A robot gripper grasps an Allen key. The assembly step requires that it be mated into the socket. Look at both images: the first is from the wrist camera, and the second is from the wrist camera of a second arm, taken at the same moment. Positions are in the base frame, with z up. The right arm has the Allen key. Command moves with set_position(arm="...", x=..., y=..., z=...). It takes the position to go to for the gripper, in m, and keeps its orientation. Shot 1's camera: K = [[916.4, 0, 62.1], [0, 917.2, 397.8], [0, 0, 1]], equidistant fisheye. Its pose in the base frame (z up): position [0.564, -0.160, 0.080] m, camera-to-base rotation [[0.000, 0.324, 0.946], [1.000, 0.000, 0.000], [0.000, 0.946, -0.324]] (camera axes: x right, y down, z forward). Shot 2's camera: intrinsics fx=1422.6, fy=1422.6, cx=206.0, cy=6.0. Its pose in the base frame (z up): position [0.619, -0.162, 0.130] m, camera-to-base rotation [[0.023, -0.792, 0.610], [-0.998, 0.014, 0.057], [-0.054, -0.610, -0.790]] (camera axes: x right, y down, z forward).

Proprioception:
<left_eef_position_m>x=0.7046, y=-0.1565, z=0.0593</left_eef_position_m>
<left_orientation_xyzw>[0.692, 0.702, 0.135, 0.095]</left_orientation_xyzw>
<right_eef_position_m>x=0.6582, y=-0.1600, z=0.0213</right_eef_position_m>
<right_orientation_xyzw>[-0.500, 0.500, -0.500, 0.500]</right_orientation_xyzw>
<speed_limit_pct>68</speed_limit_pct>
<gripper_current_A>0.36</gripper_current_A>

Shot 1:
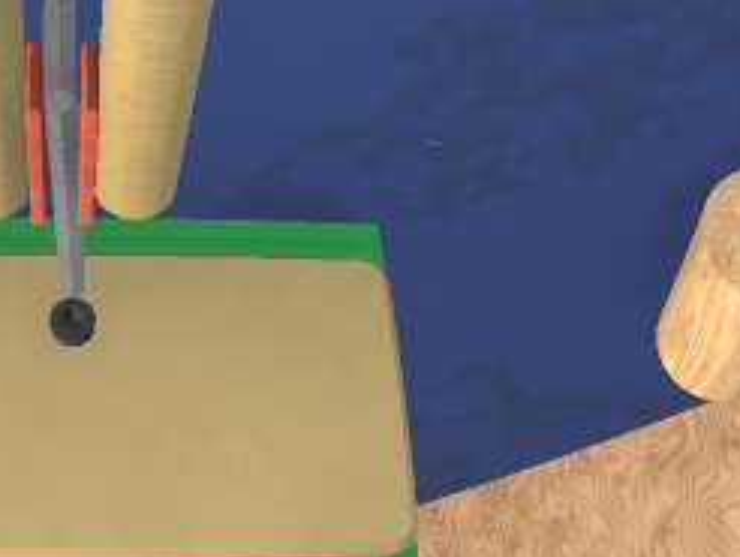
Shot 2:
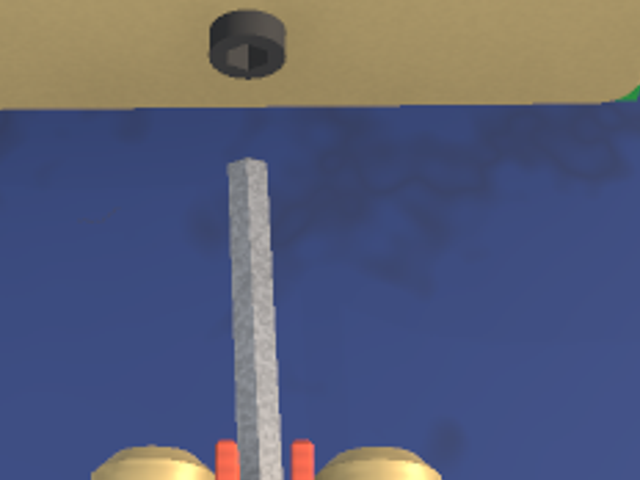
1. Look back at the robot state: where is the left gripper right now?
x=0.7046, y=-0.1565, z=0.0593
